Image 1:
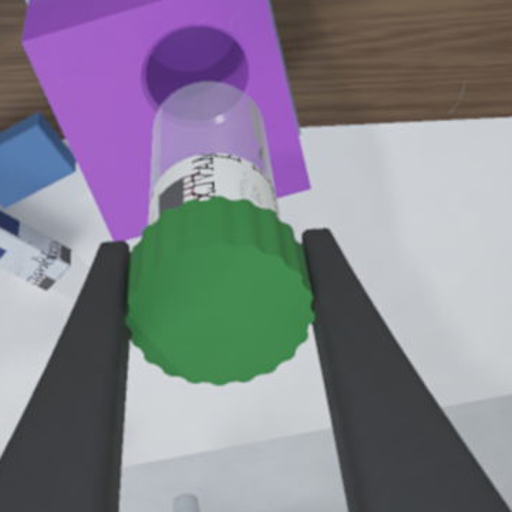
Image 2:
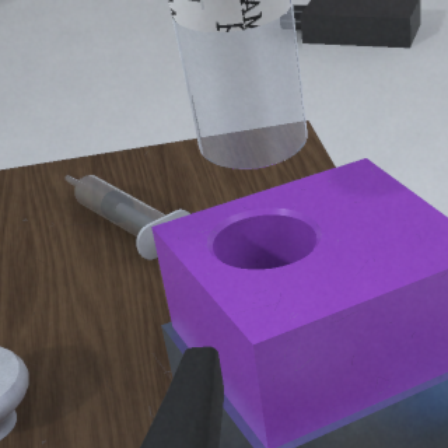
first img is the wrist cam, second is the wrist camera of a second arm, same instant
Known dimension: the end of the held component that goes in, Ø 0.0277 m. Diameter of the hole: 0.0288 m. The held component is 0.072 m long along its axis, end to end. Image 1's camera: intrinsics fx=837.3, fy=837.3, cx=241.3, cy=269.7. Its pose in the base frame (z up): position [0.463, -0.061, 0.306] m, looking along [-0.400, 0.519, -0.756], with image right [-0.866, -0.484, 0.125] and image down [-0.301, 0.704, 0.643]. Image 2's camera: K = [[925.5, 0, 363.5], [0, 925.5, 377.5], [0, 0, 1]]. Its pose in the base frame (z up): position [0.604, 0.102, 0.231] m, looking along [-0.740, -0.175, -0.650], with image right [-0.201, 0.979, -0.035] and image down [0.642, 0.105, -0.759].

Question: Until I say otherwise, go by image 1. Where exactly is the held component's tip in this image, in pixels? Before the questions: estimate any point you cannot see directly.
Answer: [208, 131]

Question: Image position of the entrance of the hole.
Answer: [198, 77]

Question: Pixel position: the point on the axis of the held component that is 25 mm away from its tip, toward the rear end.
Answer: [212, 184]

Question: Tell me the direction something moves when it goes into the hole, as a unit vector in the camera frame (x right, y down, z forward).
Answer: [-0.13, -0.64, 0.76]

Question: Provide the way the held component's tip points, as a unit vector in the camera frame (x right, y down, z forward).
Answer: [-0.06, -0.61, 0.79]

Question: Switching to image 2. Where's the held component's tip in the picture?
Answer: [253, 142]

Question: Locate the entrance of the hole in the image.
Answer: [264, 237]

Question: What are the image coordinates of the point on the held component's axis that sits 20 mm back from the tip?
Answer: [242, 68]

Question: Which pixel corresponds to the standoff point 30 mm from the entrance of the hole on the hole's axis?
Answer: [251, 135]

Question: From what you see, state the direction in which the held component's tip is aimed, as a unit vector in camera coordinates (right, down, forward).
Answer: [0.06, 0.71, 0.70]

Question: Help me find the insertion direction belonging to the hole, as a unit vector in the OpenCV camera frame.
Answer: [0.03, 0.76, 0.65]

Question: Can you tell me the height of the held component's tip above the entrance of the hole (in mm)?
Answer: 28.0

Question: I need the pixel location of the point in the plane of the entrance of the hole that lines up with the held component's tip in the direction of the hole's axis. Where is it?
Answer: [265, 236]

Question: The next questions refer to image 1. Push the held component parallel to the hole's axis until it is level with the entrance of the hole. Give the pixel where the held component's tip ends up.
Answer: [199, 78]

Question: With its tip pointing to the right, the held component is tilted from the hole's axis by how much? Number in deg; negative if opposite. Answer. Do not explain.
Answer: 3

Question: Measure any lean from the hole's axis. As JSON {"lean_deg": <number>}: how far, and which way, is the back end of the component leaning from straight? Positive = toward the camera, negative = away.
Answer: {"lean_deg": 3}

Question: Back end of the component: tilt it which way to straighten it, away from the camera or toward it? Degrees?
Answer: Away from the camera, 3°
